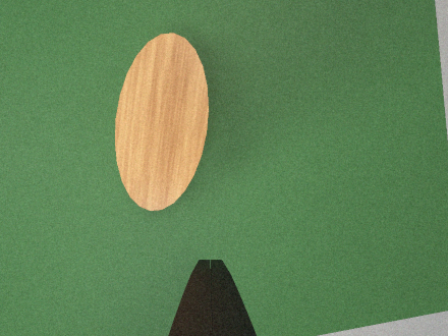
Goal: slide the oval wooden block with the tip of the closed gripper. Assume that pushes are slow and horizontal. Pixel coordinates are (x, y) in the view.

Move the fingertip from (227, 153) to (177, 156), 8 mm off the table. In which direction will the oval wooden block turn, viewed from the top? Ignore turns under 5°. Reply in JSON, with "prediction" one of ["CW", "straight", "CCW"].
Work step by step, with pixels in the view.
In the view, it goes mostly left.
The center of mass is at (164, 126).
The push's line passes below the center of mass.
Pushing left, below the center of mass, turns it clockwise.
Answer: {"prediction": "CW"}
